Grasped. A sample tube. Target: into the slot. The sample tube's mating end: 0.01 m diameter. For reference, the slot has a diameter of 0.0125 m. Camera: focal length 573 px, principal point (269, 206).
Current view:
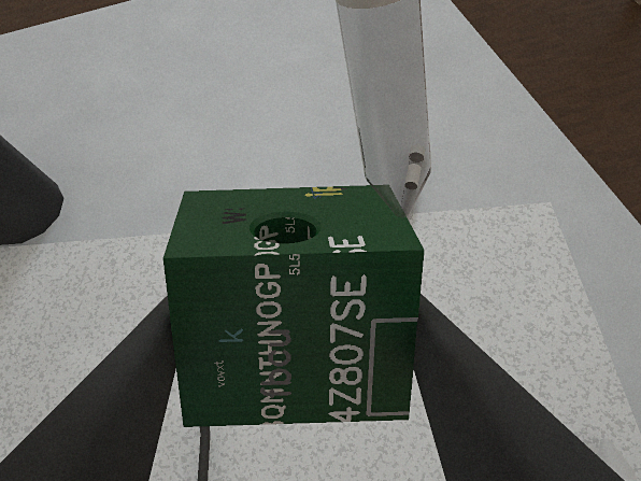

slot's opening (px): (285, 226)
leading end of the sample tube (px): (402, 212)
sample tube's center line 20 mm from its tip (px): (390, 108)
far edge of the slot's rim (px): (287, 213)
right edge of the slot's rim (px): (316, 227)
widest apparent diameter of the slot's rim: 63 px
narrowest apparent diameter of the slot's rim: 28 px
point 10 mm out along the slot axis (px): (284, 179)
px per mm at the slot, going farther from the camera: 2.3
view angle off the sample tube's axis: 47°
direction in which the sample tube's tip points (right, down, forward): [0.23, 0.73, 0.64]
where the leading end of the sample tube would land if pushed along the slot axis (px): (398, 269)
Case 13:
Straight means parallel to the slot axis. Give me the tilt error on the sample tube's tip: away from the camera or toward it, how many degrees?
Away from the camera, 18°
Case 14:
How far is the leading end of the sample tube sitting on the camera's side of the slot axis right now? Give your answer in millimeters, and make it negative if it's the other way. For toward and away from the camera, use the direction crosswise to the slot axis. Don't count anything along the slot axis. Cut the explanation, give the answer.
15.2
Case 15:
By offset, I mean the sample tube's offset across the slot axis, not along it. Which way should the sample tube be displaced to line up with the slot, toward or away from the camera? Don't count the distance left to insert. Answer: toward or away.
away
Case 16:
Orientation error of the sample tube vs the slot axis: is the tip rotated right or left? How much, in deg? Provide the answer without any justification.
10° right
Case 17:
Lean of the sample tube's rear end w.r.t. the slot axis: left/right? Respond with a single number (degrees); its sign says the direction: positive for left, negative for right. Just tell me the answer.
10
